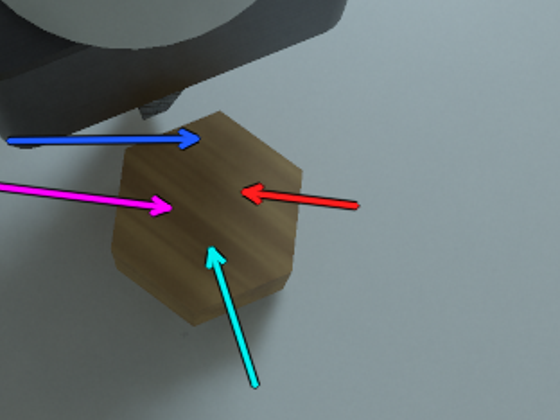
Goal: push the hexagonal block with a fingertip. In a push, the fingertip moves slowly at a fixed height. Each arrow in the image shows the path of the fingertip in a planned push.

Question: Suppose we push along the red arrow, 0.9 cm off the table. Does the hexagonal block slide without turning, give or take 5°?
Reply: No
